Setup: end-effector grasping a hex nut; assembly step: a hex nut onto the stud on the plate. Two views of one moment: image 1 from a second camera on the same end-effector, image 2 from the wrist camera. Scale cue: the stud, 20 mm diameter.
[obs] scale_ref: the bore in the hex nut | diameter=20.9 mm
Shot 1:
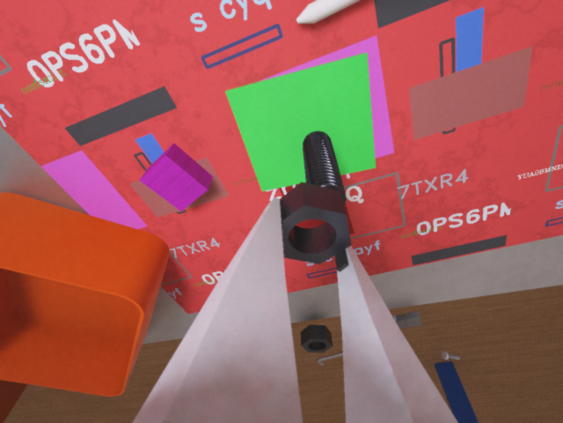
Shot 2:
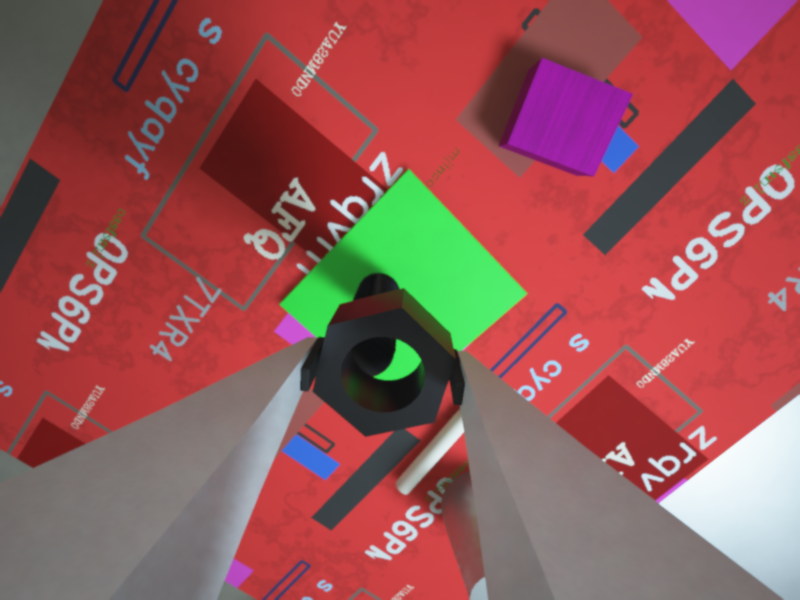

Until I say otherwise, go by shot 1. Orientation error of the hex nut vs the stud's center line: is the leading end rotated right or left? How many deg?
Left, 1 degree
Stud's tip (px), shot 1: [327, 200]
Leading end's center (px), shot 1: [309, 212]
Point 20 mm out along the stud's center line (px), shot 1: [332, 227]
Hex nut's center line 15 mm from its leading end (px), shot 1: [311, 234]
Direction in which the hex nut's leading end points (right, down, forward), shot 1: [0.00, -0.61, 0.79]
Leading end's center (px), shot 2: [387, 347]
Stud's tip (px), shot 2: [363, 350]
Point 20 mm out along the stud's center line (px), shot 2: [355, 382]
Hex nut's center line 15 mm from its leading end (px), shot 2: [383, 372]
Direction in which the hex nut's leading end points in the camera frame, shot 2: [0.04, -0.30, 0.95]
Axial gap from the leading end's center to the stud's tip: 8.7 mm
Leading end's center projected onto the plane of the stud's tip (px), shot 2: [389, 335]
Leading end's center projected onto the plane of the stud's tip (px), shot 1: [308, 201]
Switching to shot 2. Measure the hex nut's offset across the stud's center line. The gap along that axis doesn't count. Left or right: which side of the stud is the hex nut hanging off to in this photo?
right
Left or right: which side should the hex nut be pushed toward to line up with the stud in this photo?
left
